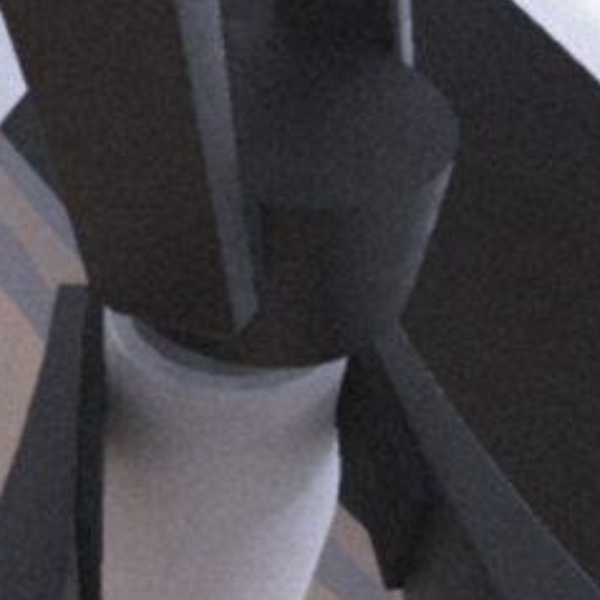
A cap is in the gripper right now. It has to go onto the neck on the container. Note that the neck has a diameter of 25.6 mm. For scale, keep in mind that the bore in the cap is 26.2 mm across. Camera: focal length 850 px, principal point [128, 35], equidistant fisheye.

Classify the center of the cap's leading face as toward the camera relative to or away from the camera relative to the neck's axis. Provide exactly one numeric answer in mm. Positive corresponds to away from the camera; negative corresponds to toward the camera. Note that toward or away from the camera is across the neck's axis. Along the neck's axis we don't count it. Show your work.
Leading end at [259, 254], neck at [230, 300]
Gap along the axis ≈ 5.6 mm
Pushed straight on, it lands at [253, 295]
Its miss has a component of 7.2 px away from the camera
Scale that way ≈ 6.62 px/mm
Offset = 7.2 / 6.62 = 1.1 mm
Final answer: 1.1
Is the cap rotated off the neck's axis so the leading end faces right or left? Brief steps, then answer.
Leading end at [259, 254]
10 mm back along its center line: [274, 172]
If it were straight, that would be at [268, 170]
The difference has a component of 6.3 px right
At about 10.87 px/mm, that's 6.3 / 10.87 = 0.6 mm
Its back end leans asin(0.6 / 10) = 3° that way, so its leading end points left
Final answer: Left
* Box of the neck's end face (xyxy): [110, 226, 350, 390]
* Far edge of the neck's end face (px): [240, 226]
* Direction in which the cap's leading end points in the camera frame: [-0.06, 0.89, 0.45]
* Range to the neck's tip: 8.7 cm
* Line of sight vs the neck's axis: 47°
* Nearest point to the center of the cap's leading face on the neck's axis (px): [235, 259]
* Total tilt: 3°
